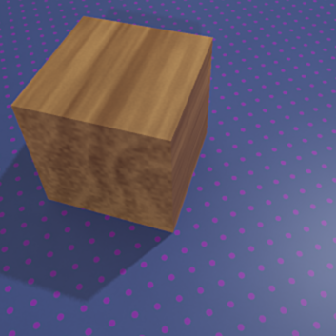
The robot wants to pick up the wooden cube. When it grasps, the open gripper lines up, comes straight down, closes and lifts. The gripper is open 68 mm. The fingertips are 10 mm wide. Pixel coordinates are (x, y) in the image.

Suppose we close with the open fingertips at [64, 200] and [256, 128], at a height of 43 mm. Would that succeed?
No.
